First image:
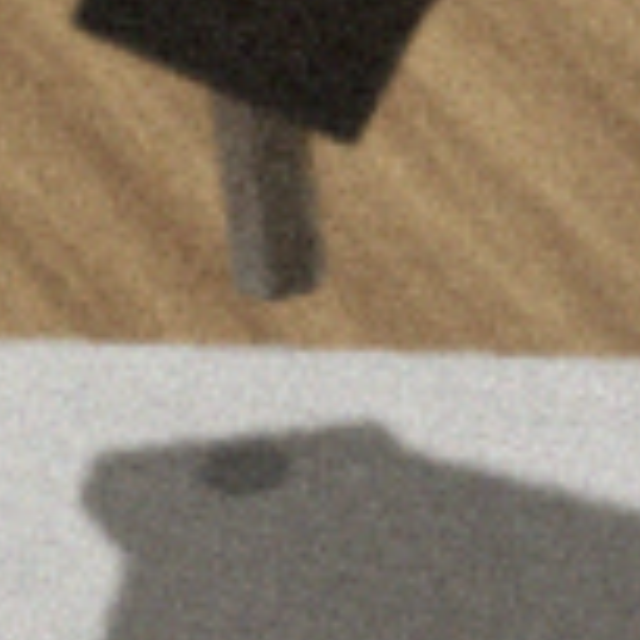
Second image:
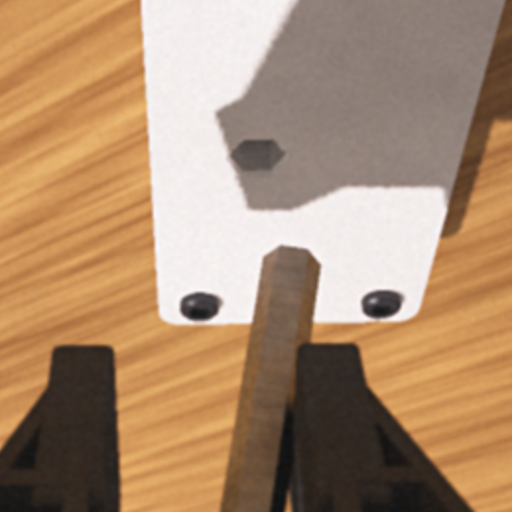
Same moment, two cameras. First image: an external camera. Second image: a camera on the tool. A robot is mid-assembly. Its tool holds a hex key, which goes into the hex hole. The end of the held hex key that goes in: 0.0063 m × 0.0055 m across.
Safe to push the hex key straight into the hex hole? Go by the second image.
No. Swing the hex key's tail end 11° right and 3° closer to the camera, pivoting on its tip. Move the hex key 3.3 mm left and 4.1 mm farther from the camera. Then push it straight in.

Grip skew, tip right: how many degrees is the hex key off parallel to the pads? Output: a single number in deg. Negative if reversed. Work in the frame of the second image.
10
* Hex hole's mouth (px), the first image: x=244, y=463
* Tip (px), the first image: x=282, y=284
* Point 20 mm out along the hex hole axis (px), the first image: x=219, y=213
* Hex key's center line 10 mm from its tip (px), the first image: x=263, y=141
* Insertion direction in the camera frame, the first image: [0.02, 0.87, 0.50]
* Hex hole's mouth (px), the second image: x=257, y=158
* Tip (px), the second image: x=292, y=257
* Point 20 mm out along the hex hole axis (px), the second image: x=264, y=306
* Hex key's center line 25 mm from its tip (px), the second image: x=257, y=478
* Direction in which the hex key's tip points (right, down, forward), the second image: [0.17, -0.90, 0.40]
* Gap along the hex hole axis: 16.7 mm
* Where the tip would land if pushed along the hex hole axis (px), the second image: x=285, y=133
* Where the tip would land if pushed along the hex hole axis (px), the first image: x=302, y=493

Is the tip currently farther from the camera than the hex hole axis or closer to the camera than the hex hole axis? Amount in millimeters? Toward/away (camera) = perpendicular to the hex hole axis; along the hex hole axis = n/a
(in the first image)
Closer, 3.9 mm
